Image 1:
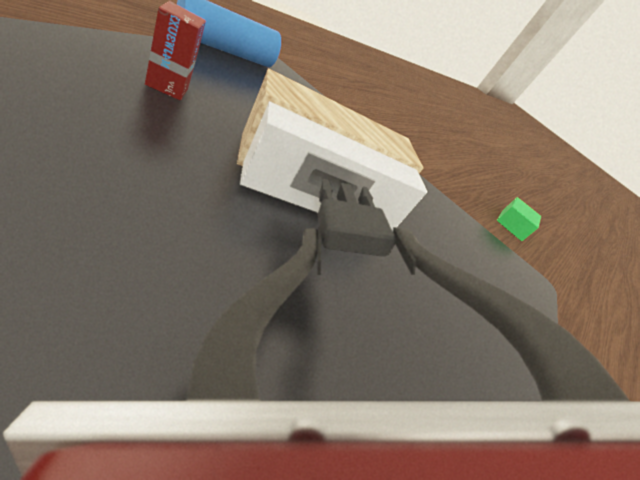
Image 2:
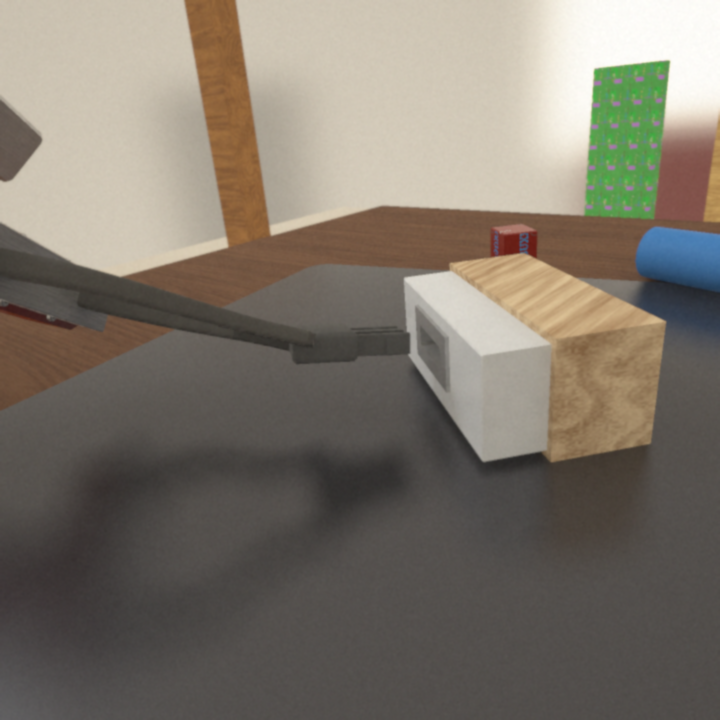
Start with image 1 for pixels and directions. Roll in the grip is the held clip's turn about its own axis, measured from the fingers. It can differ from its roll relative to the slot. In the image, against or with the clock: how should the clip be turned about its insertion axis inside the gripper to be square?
against the clock
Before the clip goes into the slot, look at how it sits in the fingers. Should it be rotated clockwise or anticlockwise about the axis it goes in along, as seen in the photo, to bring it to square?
It should be rotated anticlockwise.
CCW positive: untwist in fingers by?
+15°
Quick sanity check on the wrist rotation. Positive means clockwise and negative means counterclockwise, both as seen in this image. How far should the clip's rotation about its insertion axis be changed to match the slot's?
12°
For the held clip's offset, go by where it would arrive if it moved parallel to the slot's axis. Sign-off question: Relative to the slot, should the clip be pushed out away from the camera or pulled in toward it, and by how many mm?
Out away from the camera, 3.1 mm
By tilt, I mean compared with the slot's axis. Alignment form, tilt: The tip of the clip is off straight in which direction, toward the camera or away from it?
The tip is off straight by 5° away from the camera.
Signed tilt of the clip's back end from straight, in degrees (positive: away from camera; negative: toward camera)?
-5°
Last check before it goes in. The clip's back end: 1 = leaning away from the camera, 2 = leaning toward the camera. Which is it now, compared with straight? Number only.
2
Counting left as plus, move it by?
4.7 mm
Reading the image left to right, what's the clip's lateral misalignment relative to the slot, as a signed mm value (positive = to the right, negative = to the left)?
+4.7 mm
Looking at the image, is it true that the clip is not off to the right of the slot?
No
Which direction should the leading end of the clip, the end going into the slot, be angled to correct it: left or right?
right
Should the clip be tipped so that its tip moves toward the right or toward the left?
Its tip should move toward the right.
